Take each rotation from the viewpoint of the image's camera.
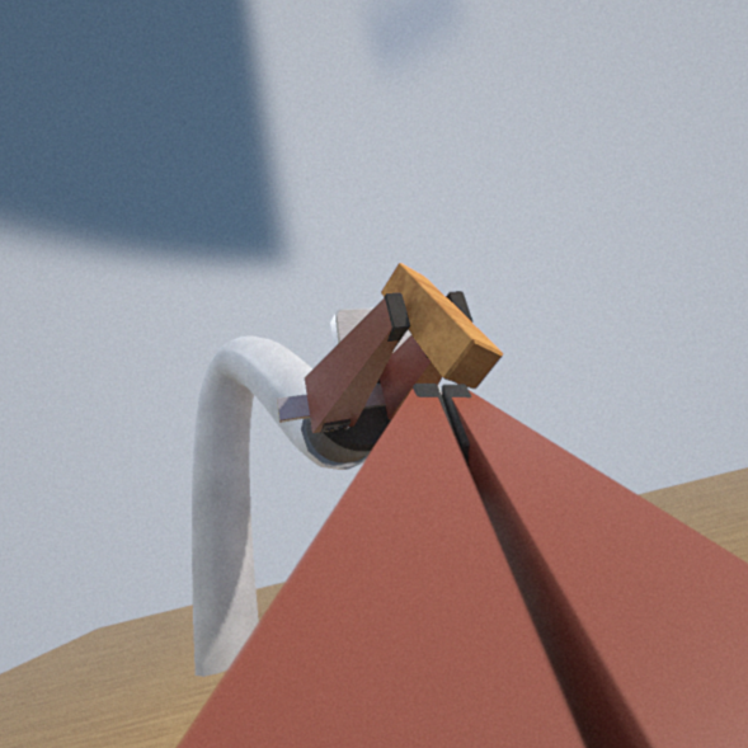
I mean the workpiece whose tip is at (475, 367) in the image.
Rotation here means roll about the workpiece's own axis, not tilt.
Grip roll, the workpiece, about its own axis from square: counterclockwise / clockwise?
clockwise
